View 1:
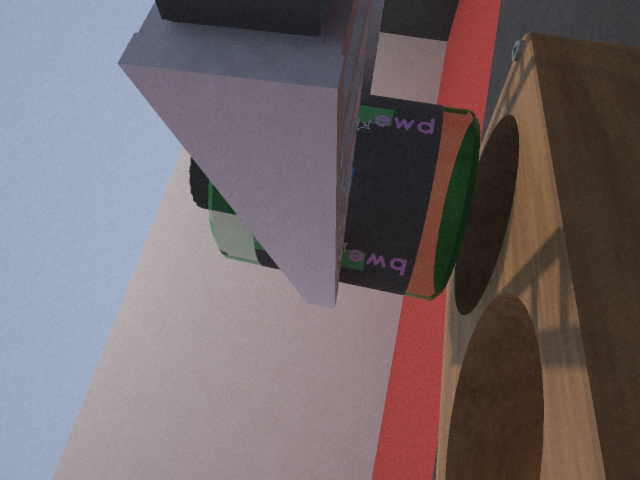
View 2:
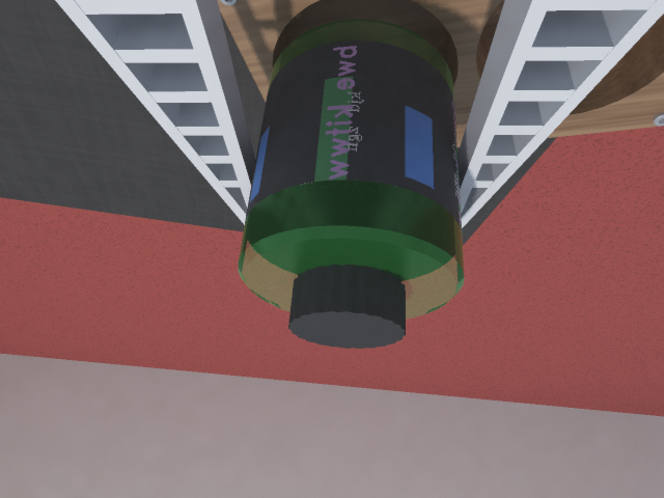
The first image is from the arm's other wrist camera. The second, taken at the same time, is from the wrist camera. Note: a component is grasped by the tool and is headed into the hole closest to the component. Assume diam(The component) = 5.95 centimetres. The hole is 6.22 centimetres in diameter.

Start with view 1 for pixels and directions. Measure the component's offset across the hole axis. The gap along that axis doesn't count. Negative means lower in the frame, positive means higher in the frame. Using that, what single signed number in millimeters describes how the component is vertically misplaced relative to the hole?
+0.9 mm
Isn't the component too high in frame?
Yes
